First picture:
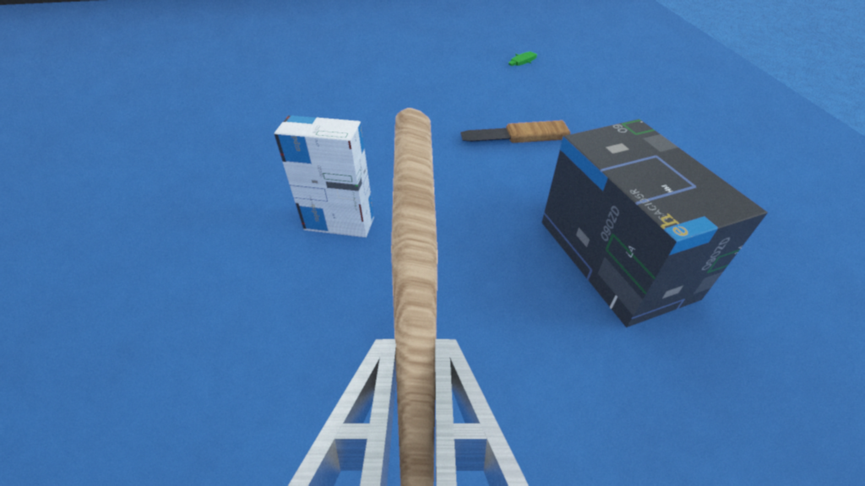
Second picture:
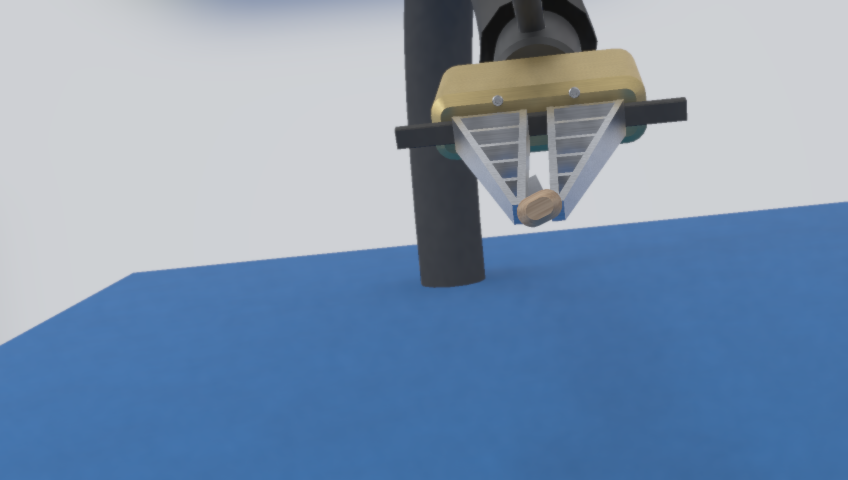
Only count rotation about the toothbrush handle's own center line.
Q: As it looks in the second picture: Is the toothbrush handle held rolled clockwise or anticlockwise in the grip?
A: anticlockwise
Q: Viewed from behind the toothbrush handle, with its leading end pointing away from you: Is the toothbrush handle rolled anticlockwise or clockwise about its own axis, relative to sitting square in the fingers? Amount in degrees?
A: clockwise, 21.7 deg
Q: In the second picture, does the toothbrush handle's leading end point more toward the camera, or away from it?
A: toward
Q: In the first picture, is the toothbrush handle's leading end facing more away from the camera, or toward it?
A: away
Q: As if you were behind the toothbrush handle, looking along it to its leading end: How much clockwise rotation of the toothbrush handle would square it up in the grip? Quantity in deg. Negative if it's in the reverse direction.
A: -21.7
